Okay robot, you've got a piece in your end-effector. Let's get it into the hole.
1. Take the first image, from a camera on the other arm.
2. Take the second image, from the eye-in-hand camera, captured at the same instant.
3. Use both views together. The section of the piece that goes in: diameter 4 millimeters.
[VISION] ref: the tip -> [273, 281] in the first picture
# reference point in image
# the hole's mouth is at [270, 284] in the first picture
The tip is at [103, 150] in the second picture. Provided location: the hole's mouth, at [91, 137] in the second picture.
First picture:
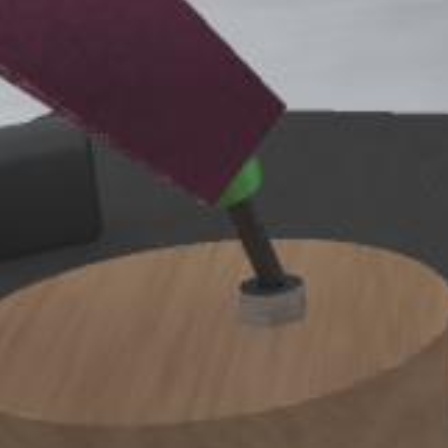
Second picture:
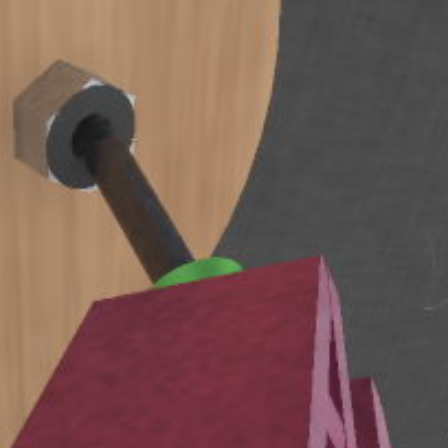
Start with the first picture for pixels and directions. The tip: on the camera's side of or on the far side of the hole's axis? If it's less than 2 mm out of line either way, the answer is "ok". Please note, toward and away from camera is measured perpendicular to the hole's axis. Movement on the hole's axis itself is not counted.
ok

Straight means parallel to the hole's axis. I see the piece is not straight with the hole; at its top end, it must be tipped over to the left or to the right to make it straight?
It must be tipped to the right.

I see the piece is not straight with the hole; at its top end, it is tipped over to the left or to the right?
It is tipped to the left.

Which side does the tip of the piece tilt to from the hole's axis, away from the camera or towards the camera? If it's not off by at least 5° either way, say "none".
Away

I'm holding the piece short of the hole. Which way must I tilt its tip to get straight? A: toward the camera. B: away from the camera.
A

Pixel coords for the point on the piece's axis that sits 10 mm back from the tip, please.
[250, 229]

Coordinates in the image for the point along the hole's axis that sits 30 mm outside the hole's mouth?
[249, 91]

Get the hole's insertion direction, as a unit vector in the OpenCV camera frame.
[0.04, 0.95, 0.31]

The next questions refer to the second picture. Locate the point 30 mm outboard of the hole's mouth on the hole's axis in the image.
[341, 289]

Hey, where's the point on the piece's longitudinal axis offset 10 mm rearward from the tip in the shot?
[149, 230]

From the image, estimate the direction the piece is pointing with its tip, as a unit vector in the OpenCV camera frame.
[-0.44, -0.75, 0.49]

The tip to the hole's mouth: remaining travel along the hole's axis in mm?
0.9 mm

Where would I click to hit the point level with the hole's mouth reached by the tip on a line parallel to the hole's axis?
[97, 146]

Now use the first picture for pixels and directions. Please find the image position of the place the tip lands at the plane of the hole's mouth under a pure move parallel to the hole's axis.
[274, 286]

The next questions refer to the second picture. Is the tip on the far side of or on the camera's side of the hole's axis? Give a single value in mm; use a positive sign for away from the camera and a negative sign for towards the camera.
+1.1
